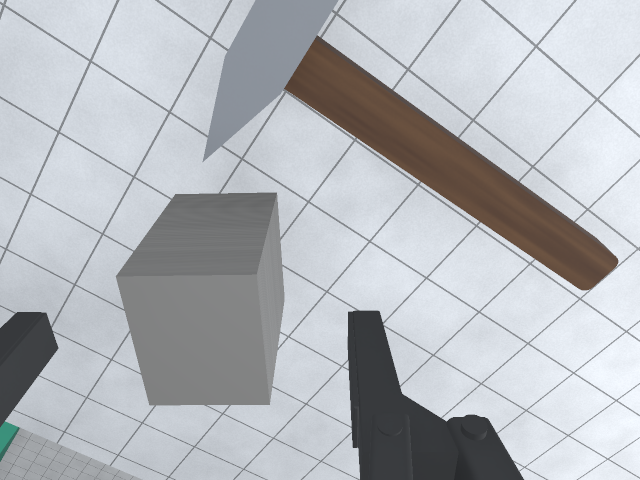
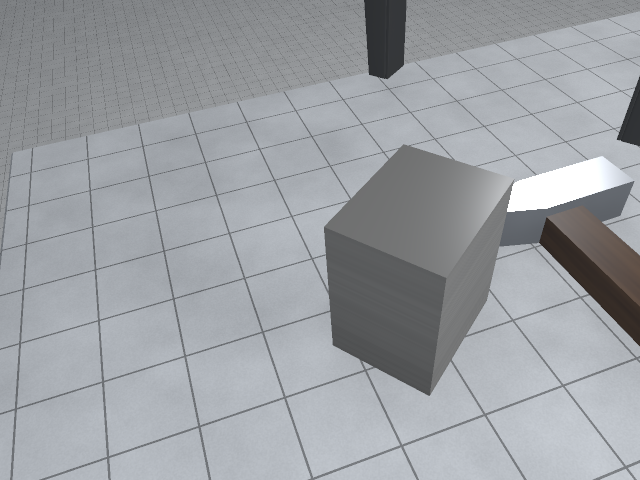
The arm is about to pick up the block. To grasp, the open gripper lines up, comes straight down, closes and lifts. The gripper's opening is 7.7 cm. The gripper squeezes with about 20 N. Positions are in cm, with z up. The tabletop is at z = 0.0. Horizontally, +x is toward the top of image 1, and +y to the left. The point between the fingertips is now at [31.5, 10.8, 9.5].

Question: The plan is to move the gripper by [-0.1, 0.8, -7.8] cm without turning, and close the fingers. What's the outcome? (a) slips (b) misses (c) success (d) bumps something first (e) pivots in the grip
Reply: c
